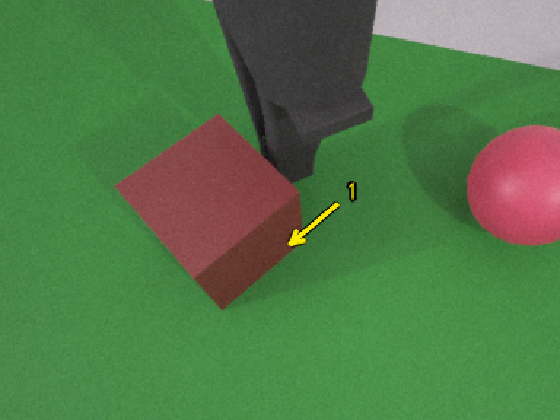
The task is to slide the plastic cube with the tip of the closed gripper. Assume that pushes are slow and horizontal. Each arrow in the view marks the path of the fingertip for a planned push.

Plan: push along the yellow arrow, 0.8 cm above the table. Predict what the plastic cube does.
It slides, and turns clockwise by about 20° (seen from above).
